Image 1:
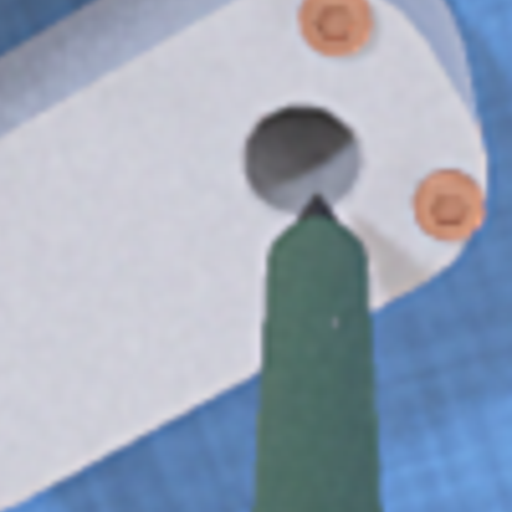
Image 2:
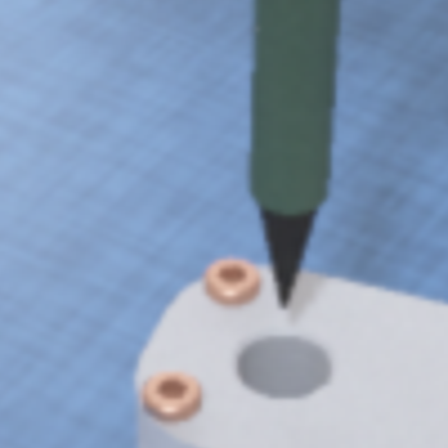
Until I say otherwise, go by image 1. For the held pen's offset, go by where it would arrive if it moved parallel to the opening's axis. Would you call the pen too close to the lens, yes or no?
No
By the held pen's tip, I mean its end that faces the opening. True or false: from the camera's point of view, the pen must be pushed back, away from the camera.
False
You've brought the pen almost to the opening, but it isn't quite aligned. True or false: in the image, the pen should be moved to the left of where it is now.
True
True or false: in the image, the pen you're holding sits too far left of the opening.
False
